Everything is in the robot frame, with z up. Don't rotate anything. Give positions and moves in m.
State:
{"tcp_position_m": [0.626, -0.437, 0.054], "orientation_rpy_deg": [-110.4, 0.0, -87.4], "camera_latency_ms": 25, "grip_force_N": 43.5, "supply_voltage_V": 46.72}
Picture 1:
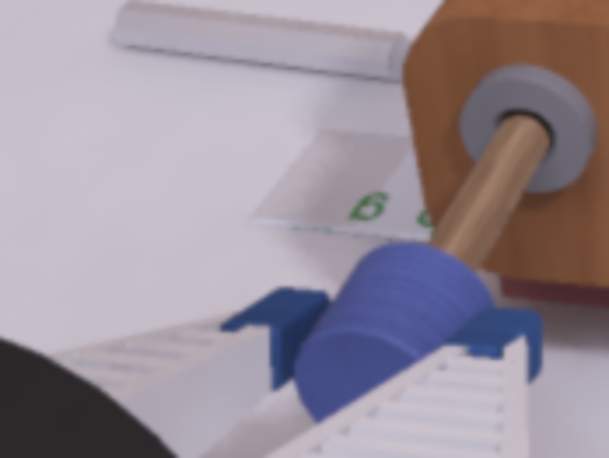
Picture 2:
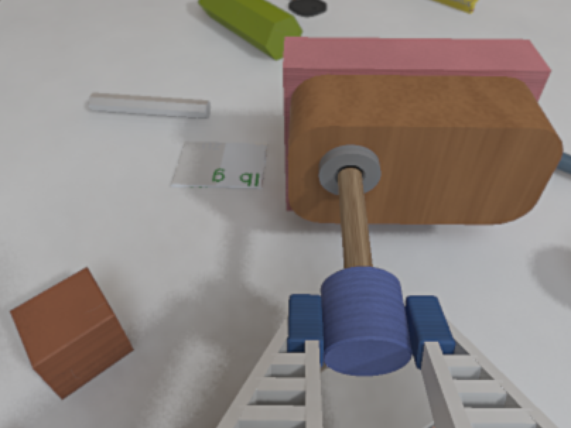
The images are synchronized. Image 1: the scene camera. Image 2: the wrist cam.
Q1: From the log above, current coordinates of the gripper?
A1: [0.626, -0.437, 0.054]

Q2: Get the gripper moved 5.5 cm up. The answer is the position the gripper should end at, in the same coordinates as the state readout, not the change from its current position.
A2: [0.626, -0.437, 0.109]
